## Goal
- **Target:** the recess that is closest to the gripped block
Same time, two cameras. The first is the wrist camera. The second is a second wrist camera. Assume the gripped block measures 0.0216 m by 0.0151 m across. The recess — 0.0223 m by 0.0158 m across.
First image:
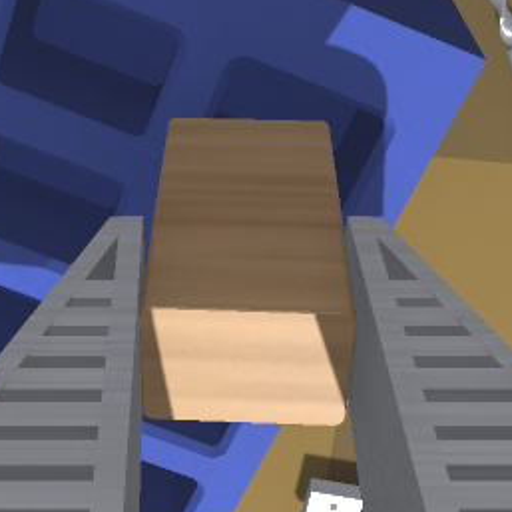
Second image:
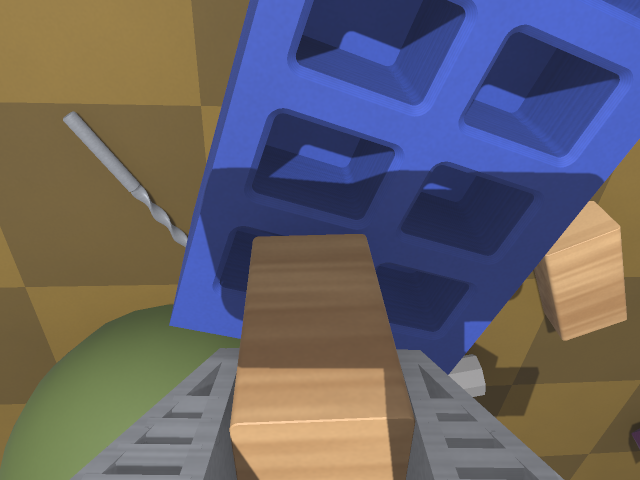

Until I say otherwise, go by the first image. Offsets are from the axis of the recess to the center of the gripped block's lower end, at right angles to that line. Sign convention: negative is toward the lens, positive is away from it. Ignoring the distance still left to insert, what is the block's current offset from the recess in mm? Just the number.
3
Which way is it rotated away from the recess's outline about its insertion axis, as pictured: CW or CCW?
CCW
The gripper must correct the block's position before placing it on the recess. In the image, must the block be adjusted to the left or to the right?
To the right
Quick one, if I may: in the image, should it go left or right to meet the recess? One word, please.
right
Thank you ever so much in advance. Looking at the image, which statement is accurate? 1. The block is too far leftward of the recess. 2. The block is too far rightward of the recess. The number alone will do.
1
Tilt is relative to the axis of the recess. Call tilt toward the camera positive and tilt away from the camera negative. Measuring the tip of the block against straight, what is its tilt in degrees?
+5.1°
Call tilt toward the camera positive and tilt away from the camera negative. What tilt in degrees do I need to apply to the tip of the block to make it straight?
-5.1°
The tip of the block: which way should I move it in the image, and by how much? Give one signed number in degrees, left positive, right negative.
-2.3°
